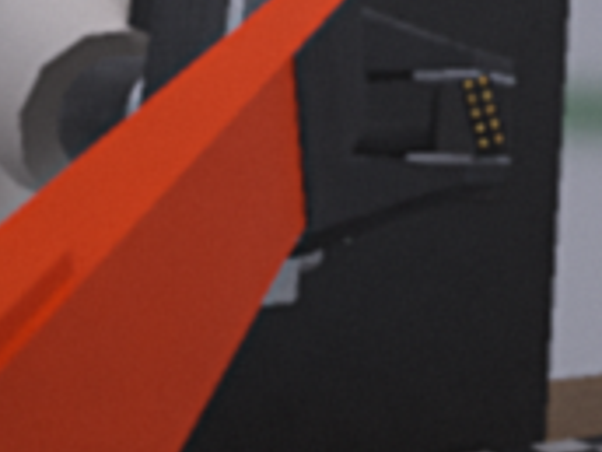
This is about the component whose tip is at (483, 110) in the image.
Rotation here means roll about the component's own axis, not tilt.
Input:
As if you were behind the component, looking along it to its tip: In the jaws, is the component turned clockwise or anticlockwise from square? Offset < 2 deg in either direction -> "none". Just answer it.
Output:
Clockwise
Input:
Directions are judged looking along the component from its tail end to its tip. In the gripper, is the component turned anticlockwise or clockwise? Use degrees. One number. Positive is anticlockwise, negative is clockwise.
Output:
-19
